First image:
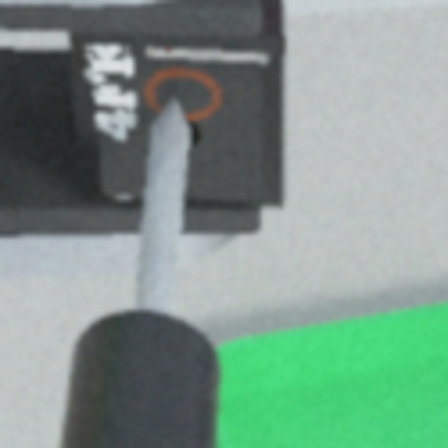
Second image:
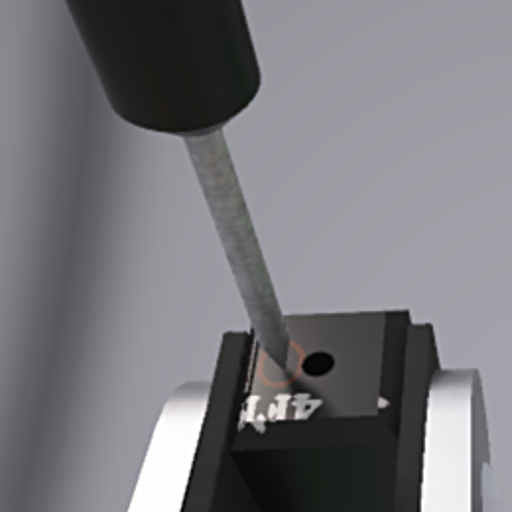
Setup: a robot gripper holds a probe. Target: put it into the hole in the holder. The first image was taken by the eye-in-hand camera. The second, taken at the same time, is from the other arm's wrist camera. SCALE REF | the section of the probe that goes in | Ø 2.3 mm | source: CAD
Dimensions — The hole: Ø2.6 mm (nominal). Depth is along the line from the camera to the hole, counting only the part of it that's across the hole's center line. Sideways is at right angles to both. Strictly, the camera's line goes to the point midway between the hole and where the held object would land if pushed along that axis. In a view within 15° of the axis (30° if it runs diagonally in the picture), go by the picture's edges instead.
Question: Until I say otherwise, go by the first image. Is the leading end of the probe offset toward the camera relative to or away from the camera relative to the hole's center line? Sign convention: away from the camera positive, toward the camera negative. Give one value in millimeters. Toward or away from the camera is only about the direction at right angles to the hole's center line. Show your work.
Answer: The first image: tip at (173, 100), hole at (180, 134)
The second image: tip at (283, 367), hole at (318, 364)
Let g be the gap along the axis, d the offset away from the first image's camera, and s the offset to the right in the first image
s ≈ -0.5 mm
In the first image it looks -2.1 mm out along the axis: 0.52 g + 0.85 d = -2.1
In the second image it looks 0.5 mm out along the axis: 0.67 g - 0.29 d + 0.68 s = 0.5
Solving: g = 0.1 mm, d = -2.6 mm
Answer: -2.6
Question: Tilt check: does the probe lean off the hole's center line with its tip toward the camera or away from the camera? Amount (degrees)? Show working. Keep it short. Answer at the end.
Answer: Tip at (173, 100)
30 mm back along its center line: (142, 414)
If it were straight, that would be at (166, 393)
The difference has a component of 23.7 px away from the camera
At about 14.19 px/mm, that's 23.7 / 14.19 = 1.7 mm
Its tail end leans asin(1.7 / 30) = 3° that way, so its tip points toward the camera
Answer: Toward, 3 deg
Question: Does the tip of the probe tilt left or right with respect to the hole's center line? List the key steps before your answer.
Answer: Tip at (173, 100)
30 mm back along its center line: (142, 414)
If it were straight, that would be at (166, 393)
The difference has a component of 23.4 px left
At about 18.84 px/mm, that's 23.4 / 18.84 = 1.2 mm
Its tail end leans asin(1.2 / 30) = 2° that way, so its tip points right
Answer: Right
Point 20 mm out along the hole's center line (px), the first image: (177, 317)
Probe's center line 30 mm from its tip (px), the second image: (162, 17)
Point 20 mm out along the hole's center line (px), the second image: (242, 154)
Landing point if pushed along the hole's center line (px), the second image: (284, 369)
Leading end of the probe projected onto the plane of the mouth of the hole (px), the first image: (173, 99)
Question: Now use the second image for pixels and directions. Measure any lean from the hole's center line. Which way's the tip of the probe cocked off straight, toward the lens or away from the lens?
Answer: Away
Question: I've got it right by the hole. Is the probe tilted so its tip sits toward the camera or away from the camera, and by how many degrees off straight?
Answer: Tip away from the camera, 3°
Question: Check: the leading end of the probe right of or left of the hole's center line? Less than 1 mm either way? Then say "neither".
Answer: Left
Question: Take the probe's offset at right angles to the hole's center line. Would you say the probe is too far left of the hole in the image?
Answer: Yes
